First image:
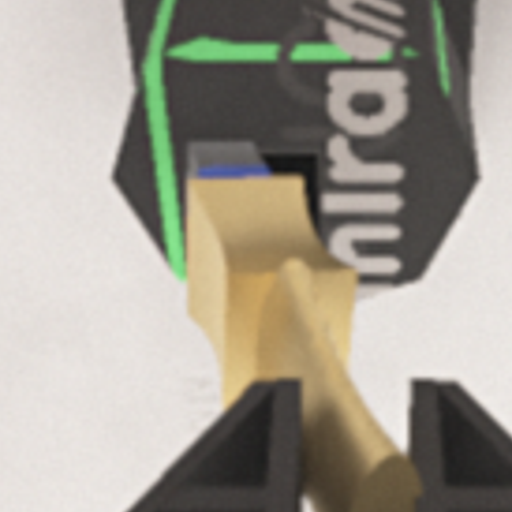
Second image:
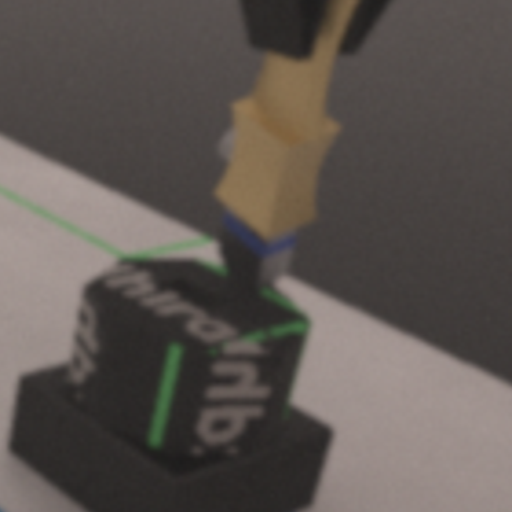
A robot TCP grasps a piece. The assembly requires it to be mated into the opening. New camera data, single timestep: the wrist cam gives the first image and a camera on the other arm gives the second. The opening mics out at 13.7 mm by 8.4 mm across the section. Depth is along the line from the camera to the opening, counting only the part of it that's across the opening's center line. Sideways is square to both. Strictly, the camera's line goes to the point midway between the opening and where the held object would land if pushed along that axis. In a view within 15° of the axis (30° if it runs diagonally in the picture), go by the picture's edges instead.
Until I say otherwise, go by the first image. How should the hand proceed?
Tilt the piece's back end 14° to the left and 14° away from the viewer, pivoting on its tip. Turn it 6° anticlockwise, as seen from its back end. Move the piece 10 mm to the right and 5 mm away from the viewer. Then push it straight in.

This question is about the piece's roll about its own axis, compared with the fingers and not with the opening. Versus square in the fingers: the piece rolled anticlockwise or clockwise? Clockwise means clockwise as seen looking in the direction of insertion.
Clockwise
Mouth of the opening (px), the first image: [286, 201]
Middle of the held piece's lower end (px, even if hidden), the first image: [210, 174]
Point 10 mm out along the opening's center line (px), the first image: [282, 249]
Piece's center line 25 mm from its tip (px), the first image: [249, 263]
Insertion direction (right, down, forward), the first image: [0.00, -0.68, 0.73]
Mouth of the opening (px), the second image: [192, 291]
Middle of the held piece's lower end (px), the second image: [246, 283]
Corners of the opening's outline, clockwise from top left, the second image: [155, 282], [182, 275], [230, 300], [202, 308]
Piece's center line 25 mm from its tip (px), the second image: [268, 191]
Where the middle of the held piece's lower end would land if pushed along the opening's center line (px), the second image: [243, 295]
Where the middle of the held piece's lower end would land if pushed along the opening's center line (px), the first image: [212, 160]
